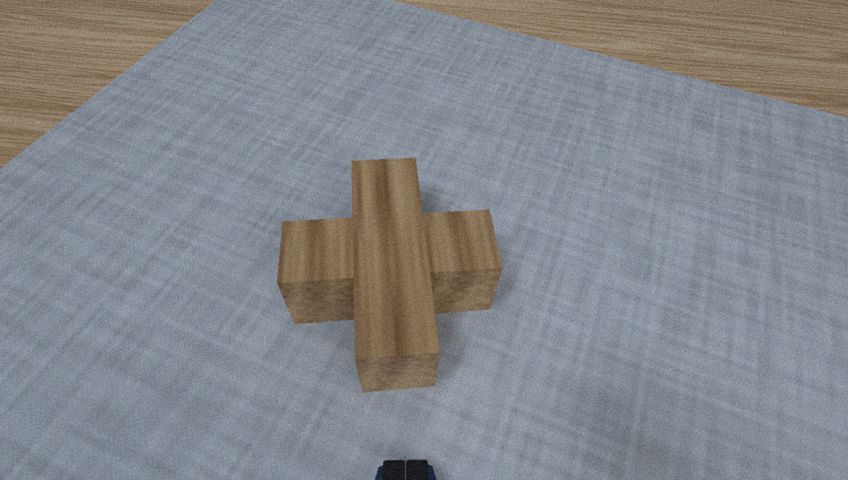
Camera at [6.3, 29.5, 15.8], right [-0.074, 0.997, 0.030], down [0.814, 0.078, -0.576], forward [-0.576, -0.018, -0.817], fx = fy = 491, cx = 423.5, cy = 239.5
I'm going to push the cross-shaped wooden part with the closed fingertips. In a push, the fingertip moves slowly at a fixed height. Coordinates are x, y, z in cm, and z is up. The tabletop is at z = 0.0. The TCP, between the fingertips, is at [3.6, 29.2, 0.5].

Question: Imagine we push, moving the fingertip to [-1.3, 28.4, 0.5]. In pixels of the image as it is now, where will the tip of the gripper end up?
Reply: [393, 315]

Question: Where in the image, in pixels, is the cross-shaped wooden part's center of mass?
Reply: [390, 267]

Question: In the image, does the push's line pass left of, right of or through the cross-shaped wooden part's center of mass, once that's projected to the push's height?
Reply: Through it

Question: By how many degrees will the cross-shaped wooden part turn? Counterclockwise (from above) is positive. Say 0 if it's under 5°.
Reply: 0

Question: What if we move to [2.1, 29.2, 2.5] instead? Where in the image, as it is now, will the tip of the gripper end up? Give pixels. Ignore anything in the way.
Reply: [410, 396]
